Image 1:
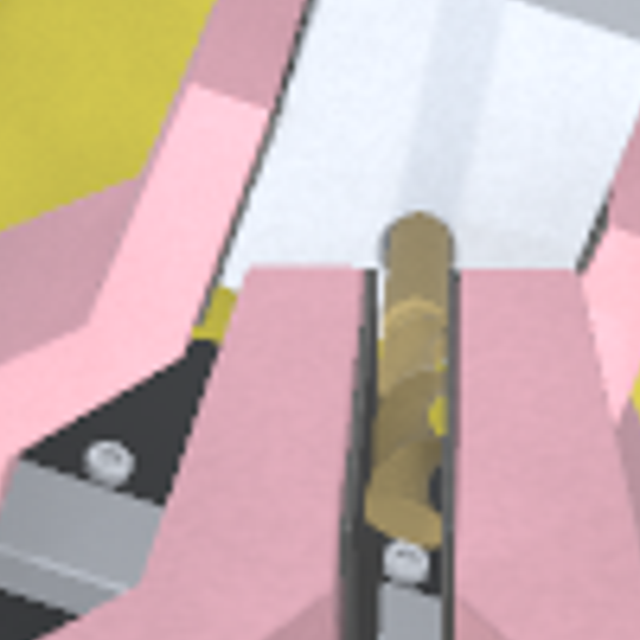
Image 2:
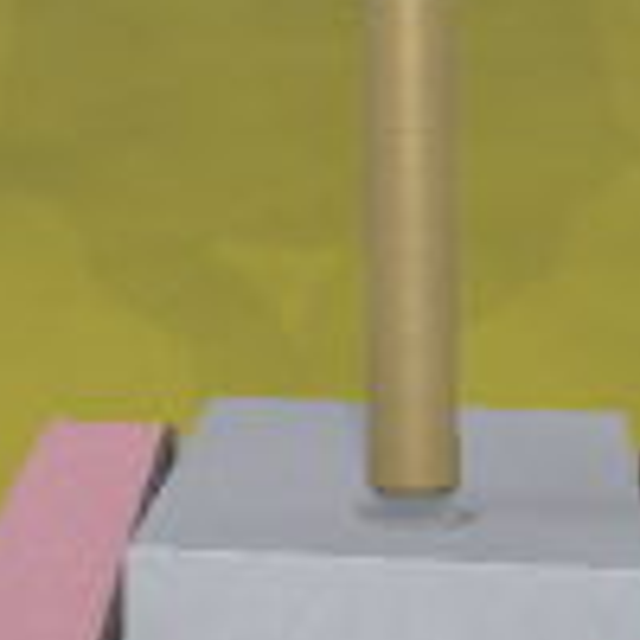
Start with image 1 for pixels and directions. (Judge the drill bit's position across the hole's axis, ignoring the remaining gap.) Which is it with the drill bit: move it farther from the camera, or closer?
Move it farther from the camera, 1 mm.
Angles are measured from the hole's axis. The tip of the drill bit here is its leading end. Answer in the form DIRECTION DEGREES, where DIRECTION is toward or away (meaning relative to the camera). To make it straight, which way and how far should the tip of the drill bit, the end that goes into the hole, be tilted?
toward 11
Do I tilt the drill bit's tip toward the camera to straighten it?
Yes.
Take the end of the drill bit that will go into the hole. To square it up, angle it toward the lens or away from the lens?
Toward the lens
